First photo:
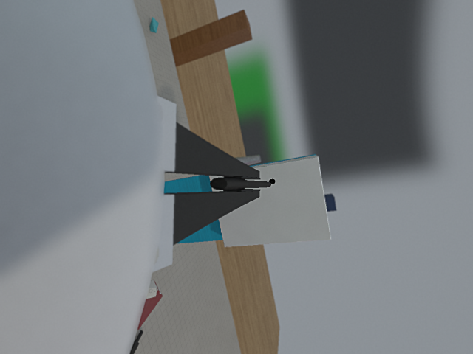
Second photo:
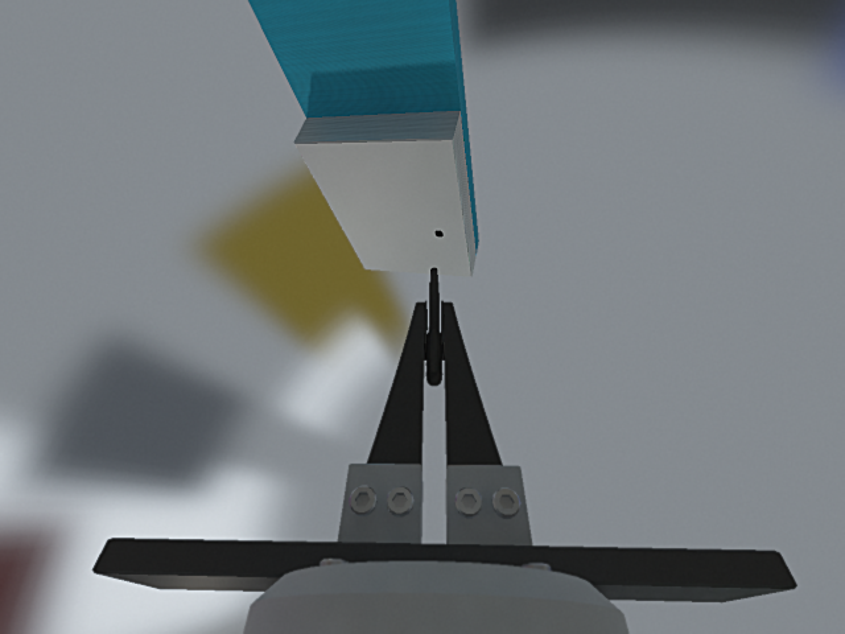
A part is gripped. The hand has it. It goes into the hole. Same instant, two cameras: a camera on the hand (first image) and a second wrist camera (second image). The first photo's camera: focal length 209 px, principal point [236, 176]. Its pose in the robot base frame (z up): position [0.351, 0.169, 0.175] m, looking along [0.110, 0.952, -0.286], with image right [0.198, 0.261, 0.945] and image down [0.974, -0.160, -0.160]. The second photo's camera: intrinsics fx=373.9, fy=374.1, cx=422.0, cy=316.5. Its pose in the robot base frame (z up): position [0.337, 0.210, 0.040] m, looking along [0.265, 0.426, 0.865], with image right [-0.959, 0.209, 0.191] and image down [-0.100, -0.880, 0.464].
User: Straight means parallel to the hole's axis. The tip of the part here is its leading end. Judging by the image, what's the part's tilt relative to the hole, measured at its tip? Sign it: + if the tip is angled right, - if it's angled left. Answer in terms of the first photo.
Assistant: 16°
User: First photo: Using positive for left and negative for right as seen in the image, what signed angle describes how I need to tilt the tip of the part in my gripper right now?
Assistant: 16°
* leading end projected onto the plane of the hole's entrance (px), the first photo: [271, 179]
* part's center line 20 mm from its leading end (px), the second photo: [434, 308]
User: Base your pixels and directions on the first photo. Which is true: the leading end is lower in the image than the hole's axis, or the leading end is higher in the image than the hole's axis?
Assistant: higher
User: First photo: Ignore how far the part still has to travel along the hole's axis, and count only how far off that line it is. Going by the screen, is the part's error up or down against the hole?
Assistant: The error is up on the screen.
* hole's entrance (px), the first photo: [272, 181]
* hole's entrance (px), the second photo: [439, 233]
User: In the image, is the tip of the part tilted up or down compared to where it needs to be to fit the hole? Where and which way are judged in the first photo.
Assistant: down
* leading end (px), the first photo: [268, 184]
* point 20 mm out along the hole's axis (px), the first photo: [268, 187]
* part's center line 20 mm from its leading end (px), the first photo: [252, 184]
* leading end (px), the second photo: [434, 270]
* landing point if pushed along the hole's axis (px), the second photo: [443, 233]
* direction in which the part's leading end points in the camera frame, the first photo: [0.52, 0.04, 0.85]
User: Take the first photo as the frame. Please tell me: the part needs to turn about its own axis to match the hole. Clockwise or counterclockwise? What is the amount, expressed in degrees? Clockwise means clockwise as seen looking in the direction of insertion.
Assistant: Can't tell exactly from this view: somewhere between 13° clockwise and 27° counterclockwise. I'd look again from closer, or from another side.
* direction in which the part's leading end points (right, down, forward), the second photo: [0.02, -0.74, 0.67]
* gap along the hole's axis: 18.1 mm
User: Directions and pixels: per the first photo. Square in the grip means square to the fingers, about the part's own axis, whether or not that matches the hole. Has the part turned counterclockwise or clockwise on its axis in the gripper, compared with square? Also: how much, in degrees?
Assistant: Can't tell exactly from this view: probably between 5° clockwise and 35° counterclockwise. A closer look or another angle would help.
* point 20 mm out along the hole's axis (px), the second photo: [429, 274]
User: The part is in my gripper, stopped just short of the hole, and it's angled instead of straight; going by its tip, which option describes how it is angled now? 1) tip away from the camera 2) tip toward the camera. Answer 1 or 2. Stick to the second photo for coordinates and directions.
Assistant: 1
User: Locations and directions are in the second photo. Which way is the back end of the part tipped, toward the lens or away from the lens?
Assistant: Toward the lens
